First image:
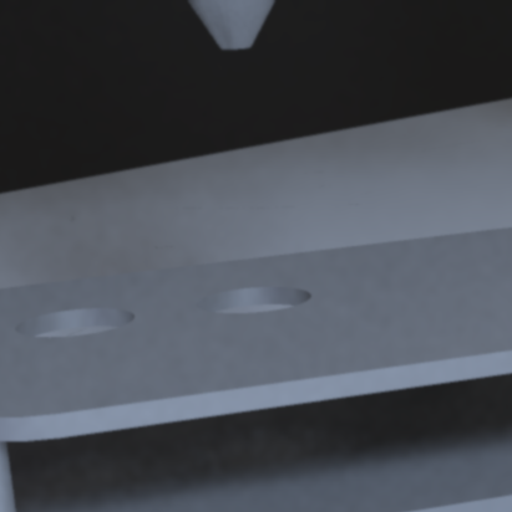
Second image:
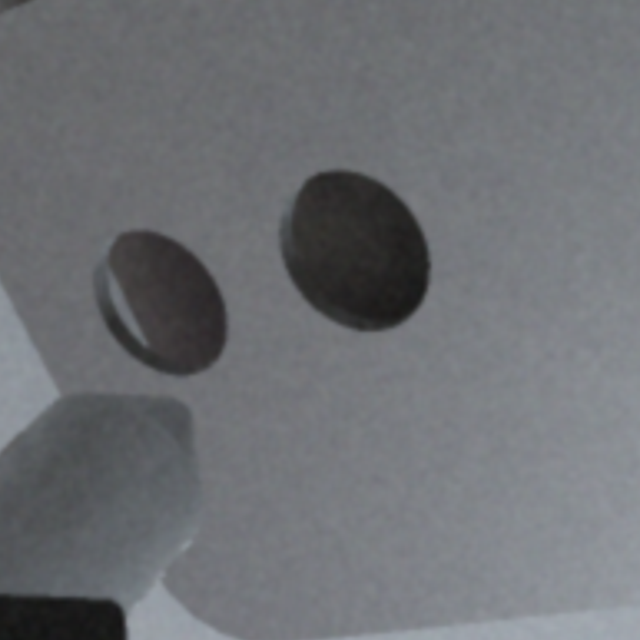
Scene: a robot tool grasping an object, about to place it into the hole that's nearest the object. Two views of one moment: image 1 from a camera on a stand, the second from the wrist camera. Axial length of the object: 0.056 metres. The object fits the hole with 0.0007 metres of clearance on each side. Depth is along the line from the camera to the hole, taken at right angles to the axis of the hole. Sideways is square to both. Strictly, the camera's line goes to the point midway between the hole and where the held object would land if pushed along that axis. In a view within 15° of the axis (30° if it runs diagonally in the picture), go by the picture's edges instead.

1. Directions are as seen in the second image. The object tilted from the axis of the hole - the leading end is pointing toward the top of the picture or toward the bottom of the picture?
Up

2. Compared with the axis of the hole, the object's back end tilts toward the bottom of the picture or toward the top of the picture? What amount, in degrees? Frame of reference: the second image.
3 deg down
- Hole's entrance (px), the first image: (253, 299)
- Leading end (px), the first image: (236, 47)
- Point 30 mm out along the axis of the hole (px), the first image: (238, 101)
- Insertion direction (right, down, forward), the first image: [0.08, 0.96, 0.27]
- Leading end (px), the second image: (173, 417)
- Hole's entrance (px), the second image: (353, 253)
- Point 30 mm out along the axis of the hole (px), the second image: (214, 380)
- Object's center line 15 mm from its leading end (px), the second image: (87, 510)
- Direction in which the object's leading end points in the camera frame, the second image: [0.37, -0.64, 0.67]
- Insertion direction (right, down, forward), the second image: [0.40, -0.60, 0.69]
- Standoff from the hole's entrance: 37.8 mm
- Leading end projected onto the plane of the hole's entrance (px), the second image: (355, 252)
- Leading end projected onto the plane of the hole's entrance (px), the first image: (255, 299)
